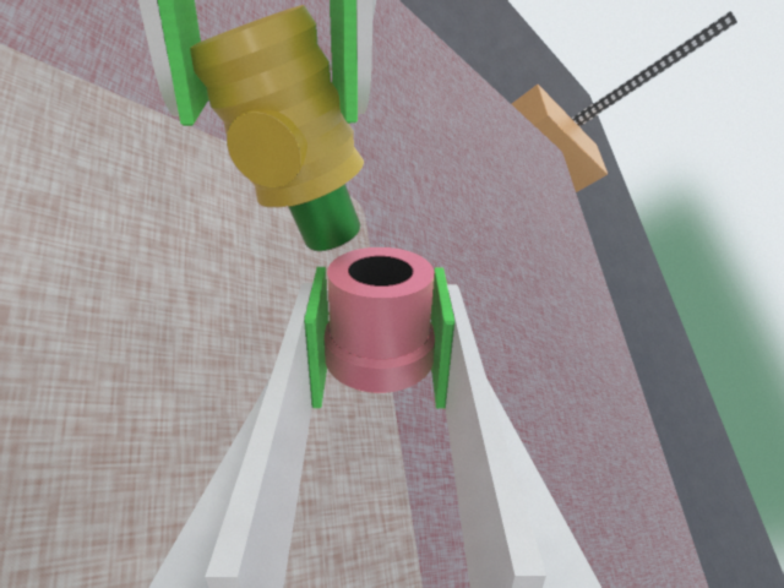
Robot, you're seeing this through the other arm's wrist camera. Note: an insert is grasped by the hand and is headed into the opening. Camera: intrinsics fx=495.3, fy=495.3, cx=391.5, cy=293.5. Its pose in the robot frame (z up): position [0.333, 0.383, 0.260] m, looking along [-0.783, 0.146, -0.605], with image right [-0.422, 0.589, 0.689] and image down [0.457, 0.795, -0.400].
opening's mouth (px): (380, 270)
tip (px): (333, 235)
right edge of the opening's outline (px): (413, 269)
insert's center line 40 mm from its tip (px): (253, 44)
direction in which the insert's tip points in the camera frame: [0.29, 0.78, 0.55]
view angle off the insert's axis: 65.3°
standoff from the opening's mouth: 3.7 mm
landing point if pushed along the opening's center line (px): (334, 250)
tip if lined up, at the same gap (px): (381, 254)
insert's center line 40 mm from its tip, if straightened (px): (325, 32)
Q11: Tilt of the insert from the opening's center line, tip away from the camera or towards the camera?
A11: away
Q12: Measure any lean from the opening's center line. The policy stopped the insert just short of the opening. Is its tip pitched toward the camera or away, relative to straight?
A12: Its tip is pitched away from the camera.
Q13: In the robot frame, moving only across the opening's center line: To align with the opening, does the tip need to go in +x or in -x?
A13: +x
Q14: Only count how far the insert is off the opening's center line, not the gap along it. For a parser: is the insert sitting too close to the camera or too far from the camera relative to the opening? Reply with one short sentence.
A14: It is too far from the camera.
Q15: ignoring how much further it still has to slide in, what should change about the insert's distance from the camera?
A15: make it closer
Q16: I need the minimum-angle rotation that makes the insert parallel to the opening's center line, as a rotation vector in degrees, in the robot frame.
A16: [-15, -8, -8]
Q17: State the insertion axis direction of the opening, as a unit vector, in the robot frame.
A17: [0.00, 0.74, -0.67]
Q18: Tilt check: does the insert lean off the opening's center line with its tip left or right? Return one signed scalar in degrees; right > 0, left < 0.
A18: 18.5
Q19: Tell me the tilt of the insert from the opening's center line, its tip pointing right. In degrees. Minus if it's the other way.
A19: 18.5
